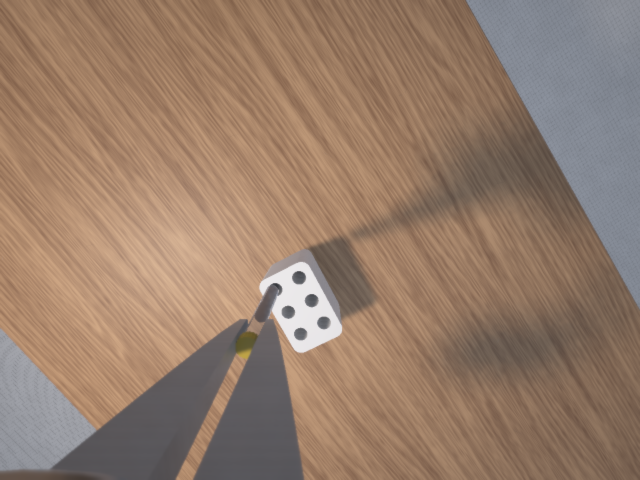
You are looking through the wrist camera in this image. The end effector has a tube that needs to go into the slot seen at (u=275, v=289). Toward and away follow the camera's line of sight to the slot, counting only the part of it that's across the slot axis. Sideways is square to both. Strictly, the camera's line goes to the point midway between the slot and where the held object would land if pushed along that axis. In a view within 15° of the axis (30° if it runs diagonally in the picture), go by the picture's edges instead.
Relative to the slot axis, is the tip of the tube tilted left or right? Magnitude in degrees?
0°
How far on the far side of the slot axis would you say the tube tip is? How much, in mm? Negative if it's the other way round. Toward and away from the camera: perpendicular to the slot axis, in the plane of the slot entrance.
-13
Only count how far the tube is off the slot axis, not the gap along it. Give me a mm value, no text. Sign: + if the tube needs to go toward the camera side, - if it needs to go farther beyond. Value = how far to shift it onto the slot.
-13
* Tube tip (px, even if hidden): (272, 290)
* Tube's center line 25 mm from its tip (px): (266, 305)
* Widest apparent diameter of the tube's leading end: 11 px
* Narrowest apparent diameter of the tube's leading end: 11 px
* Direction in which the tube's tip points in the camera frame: [0.01, -0.18, 0.98]
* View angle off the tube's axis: 21°
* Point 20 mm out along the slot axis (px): (271, 299)
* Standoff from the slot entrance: 38 mm
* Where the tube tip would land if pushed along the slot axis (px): (280, 273)
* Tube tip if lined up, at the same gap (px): (266, 309)
